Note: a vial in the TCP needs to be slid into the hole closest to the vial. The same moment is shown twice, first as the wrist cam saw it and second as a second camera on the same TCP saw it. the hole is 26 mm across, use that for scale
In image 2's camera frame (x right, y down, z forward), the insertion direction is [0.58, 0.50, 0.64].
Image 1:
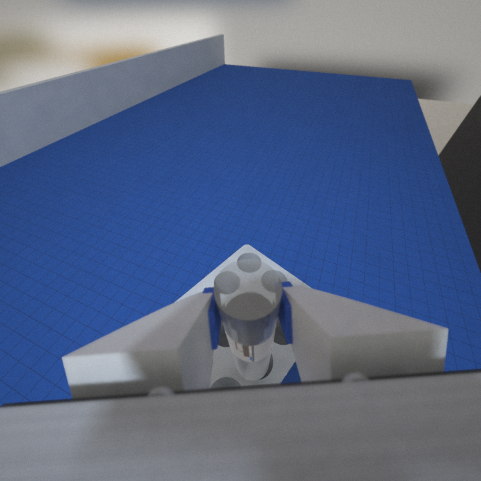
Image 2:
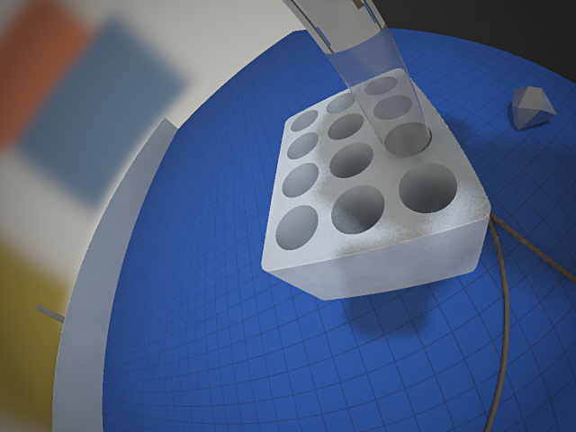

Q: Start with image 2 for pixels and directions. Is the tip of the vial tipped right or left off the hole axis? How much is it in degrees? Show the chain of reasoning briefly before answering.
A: Tip at (405, 139)
50 mm back along its center line: (362, 50)
If it were straight, that would be at (365, 47)
The difference has a component of 3.8 px left
At about 2.56 px/mm, that's 3.8 / 2.56 = 1.5 mm
Its top leans asin(1.5 / 50) = 2° that way, so its tip points right
So: Right, 2°
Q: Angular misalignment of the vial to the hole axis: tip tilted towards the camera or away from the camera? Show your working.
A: If it were straight, the vial would be seen about 50° from end-on
It's seen about 47° from end-on
Its top leans 50 - 47 = 3° towards the camera, so its tip points away from the camera
So: Away
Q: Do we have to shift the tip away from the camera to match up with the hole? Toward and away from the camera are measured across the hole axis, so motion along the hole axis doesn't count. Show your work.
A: Image 2: tip at (405, 139), hole at (407, 138)
Image 1: tip at (252, 361), hole at (256, 360)
Let g be the gap along the axis, d the offset away from image 2's camera, and s the offset to the right in image 2
s ≈ -1.3 mm
In image 2 it looks -0.5 mm out along the axis: 0.76 g + 0.65 d = -0.5
In image 1 it looks -1.6 mm out along the axis: 0.23 g + 0.83 d - 0.51 s = -1.6
Solving: g = 2.2 mm, d = -3.3 mm
So: Yes
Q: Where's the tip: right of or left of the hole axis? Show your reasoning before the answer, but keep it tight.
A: Tip at (405, 139), hole at (407, 138)
Gap along the axis ≈ 2.1 mm
Pushed straight in, it lands at (406, 142)
Its miss has a component of 2.4 px left
Scale that way ≈ 1.89 px/mm
Offset = 2.4 / 1.89 = 1.3 mm
So: Left
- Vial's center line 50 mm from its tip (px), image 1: (251, 340)
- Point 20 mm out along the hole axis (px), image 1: (257, 353)
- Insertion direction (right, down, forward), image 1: [0.00, 0.66, 0.75]
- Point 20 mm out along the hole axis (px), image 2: (396, 106)
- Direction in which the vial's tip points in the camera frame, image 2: [0.61, 0.46, 0.65]
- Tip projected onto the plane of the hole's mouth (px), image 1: (252, 362)
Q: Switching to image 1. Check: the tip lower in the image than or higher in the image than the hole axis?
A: Lower
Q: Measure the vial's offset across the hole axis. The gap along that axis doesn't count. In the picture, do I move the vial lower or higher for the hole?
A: Move it higher in the picture.
